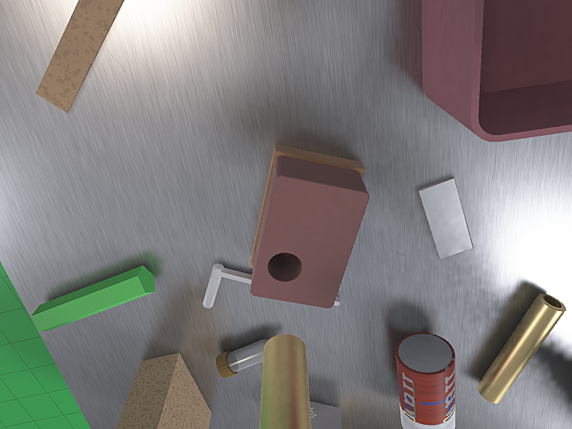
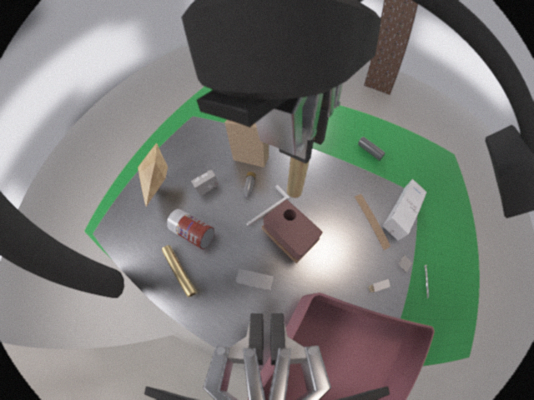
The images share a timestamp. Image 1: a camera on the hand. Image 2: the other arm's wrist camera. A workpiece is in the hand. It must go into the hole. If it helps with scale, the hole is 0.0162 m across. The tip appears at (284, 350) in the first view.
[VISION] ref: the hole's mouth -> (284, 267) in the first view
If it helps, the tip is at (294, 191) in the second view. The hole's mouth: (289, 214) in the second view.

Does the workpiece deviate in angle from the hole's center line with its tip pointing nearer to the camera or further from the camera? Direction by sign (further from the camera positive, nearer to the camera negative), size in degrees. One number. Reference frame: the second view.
0

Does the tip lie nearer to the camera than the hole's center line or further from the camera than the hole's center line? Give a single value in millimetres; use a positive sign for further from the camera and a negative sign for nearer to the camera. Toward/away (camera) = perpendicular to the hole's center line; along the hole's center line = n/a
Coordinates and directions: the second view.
0.0

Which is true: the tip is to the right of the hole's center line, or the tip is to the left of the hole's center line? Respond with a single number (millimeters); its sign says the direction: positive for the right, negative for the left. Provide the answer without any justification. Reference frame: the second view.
0.1
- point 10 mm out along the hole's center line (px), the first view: (284, 280)
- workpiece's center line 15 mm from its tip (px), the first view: (285, 384)
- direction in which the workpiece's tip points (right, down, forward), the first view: [-0.01, -0.46, 0.89]
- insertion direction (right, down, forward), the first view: [0.00, -0.46, 0.89]
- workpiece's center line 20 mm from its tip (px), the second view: (296, 179)
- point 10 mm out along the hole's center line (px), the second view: (290, 211)
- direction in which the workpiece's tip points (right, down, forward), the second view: [0.03, 0.50, 0.86]
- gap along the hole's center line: 52.7 mm
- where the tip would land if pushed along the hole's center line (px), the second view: (289, 214)
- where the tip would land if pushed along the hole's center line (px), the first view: (284, 267)
